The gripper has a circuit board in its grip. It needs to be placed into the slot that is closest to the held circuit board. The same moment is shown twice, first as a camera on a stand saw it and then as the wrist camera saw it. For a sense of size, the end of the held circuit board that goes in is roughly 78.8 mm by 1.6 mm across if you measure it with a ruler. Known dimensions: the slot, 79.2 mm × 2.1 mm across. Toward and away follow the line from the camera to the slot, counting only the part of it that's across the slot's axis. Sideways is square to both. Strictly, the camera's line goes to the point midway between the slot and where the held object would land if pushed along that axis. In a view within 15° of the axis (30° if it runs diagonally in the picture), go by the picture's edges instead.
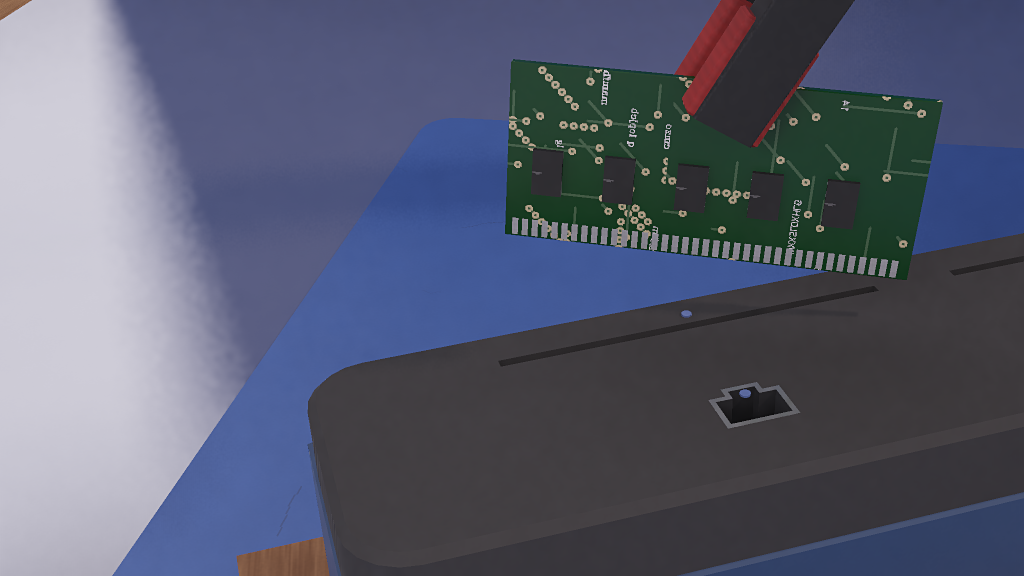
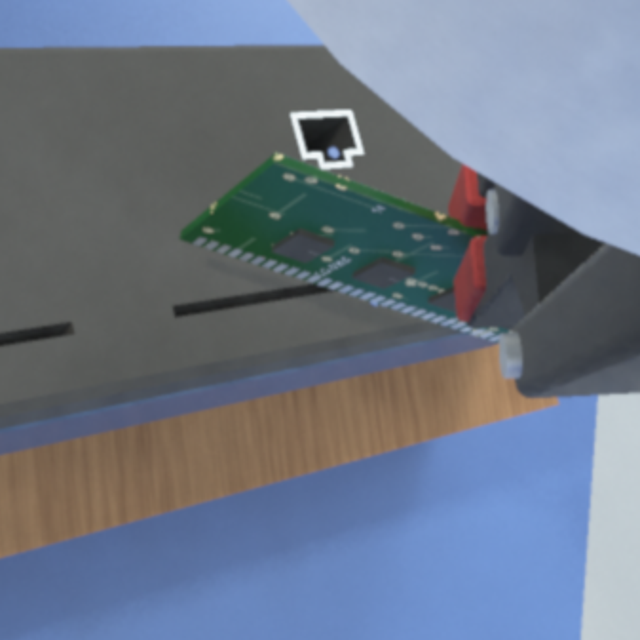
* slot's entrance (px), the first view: (693, 324)
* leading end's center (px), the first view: (701, 255)
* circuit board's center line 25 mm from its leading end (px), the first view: (715, 137)
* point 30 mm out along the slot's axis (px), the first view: (697, 189)
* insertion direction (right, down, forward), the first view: [0.05, 0.85, 0.52]
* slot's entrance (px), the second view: (368, 280)
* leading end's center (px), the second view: (395, 305)
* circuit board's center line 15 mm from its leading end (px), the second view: (443, 284)
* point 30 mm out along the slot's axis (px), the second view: (472, 228)
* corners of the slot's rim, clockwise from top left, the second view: (179, 304), (518, 251), (521, 260), (182, 316)
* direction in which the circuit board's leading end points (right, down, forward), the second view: [-0.45, 0.24, 0.86]
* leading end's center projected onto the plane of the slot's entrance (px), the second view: (359, 321)
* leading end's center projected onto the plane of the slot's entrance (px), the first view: (700, 302)
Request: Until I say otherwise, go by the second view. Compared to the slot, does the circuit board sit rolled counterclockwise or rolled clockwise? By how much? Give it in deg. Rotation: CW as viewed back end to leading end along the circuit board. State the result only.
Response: clockwise, 26°
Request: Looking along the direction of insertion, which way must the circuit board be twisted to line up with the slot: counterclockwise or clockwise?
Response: counterclockwise
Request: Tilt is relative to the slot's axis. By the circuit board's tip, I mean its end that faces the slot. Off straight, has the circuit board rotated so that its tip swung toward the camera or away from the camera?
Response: Away from the camera
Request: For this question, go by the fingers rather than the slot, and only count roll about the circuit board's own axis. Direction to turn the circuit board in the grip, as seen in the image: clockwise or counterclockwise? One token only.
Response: counterclockwise
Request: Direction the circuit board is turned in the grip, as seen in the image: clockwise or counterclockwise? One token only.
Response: clockwise
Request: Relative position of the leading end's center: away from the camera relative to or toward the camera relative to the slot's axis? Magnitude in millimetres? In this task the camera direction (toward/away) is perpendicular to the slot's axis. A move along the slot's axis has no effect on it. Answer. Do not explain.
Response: toward, 5.7 mm
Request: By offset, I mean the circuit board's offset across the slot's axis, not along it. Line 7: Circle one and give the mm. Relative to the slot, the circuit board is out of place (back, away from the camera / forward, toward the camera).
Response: Forward, toward the camera, 5.7 mm
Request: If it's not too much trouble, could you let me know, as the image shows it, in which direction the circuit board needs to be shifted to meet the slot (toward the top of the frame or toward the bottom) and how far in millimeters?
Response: Toward the top of the frame, 6.0 mm
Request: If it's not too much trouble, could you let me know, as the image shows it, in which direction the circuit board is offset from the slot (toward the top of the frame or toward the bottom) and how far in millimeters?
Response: Toward the bottom of the frame, 6.0 mm
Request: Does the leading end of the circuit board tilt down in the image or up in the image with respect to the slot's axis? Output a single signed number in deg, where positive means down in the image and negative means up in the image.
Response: 0
